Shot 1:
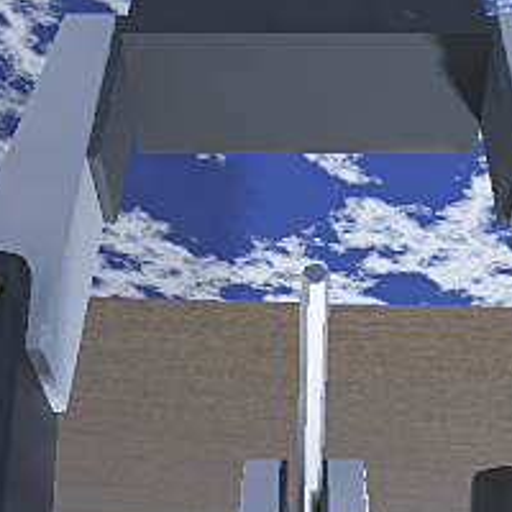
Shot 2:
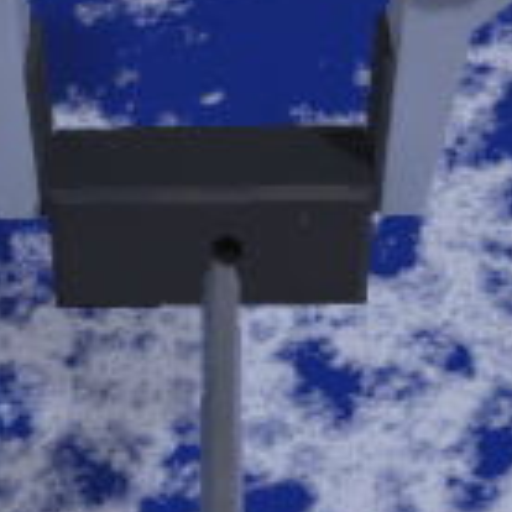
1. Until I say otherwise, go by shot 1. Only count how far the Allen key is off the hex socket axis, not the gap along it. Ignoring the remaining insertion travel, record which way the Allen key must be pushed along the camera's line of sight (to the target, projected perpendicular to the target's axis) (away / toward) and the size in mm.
Away, 6.8 mm

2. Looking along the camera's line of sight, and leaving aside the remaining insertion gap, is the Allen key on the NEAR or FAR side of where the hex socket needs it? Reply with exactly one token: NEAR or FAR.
NEAR

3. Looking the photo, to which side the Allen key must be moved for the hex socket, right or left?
Right

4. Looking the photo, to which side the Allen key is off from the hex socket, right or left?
Left
